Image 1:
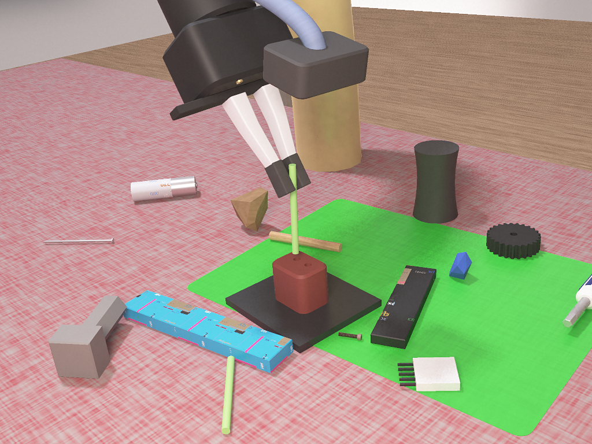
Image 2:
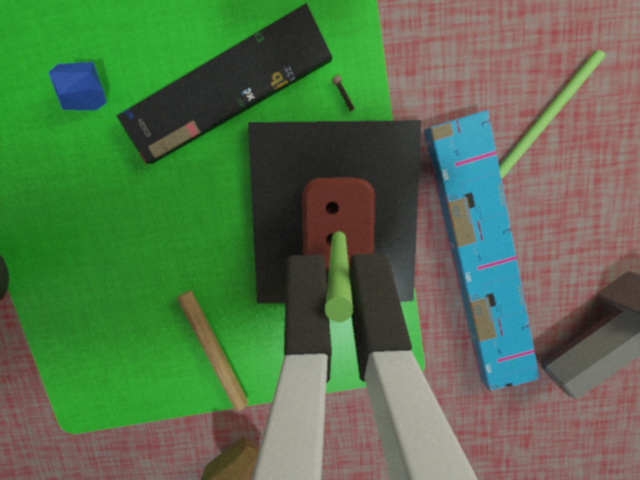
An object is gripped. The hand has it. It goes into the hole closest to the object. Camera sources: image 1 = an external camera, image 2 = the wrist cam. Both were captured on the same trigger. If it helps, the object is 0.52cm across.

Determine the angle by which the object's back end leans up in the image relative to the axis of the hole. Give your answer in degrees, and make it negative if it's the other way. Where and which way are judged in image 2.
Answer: -0.2
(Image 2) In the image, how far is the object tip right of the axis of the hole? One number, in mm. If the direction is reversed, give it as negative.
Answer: +2.2
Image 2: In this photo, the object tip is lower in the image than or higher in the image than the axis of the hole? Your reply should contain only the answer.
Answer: higher
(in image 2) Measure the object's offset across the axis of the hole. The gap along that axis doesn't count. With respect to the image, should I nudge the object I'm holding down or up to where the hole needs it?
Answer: down
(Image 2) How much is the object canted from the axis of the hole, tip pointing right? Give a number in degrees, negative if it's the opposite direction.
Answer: +3.3
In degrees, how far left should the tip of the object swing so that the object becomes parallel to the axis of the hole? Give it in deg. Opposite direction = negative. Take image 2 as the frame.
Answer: +3.3
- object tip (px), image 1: (295, 252)
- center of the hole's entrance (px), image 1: (296, 259)
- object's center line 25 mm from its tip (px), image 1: (294, 222)
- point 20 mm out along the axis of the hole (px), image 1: (294, 236)
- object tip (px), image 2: (338, 238)
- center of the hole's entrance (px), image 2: (332, 239)
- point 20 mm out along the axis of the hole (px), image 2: (334, 250)
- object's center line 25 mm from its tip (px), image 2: (338, 253)
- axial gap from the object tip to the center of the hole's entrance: 7.2 mm
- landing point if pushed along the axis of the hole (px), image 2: (337, 234)
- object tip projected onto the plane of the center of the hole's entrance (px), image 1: (296, 260)
